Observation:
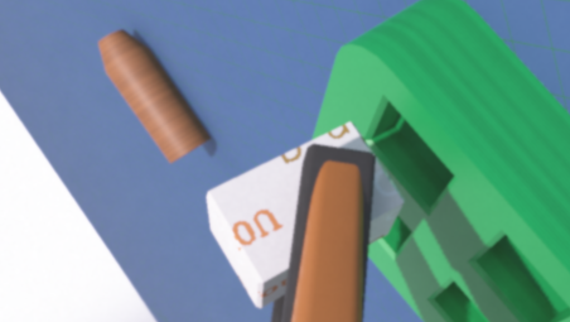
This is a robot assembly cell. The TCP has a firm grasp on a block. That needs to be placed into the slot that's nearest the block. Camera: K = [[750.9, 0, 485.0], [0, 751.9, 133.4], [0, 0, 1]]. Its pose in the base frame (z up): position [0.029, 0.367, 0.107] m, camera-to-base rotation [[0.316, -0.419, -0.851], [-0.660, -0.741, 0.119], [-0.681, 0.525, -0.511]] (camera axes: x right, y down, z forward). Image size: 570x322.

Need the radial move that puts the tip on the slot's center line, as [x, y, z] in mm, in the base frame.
[-0.8, -0.5, 0.0]
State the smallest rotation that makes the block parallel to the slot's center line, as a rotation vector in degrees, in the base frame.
[8, 2, 0]
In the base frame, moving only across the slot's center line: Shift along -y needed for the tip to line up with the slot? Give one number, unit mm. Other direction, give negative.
0.5
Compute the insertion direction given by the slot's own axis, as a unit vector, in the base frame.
[0.00, 0.00, -1.00]
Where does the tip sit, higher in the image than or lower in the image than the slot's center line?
higher
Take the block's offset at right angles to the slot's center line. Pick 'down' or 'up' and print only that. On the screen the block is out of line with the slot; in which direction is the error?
up
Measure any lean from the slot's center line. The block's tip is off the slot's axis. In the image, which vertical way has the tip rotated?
Down
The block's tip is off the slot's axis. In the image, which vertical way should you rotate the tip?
Up
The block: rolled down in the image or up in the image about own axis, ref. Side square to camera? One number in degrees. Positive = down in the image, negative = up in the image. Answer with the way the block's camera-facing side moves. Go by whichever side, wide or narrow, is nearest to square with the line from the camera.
-15
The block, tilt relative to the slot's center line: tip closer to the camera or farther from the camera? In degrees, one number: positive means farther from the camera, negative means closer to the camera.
-3
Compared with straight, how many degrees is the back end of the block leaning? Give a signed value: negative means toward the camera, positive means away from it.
+3°
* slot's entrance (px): (407, 158)
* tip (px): (372, 178)
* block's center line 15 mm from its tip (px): (282, 227)
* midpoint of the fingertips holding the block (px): (326, 190)
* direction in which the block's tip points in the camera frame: [0.78, -0.43, 0.46]
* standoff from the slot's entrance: 6.9 mm
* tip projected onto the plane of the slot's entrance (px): (406, 154)
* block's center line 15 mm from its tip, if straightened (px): (291, 238)
